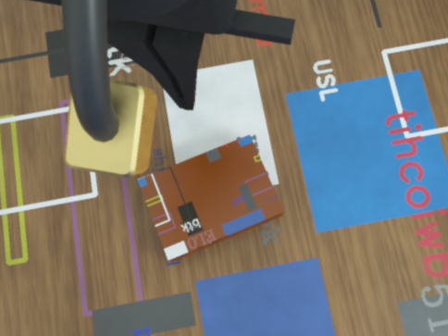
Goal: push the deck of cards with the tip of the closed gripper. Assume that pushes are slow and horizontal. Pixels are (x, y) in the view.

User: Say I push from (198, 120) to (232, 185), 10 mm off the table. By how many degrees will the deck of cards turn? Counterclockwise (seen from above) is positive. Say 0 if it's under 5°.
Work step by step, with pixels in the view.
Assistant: In the view, it goes mostly down.
The center of mass is at (211, 198).
The push's line passes right of the center of mass.
Pushing down, right of the center of mass, turns it clockwise.
Answer: -30
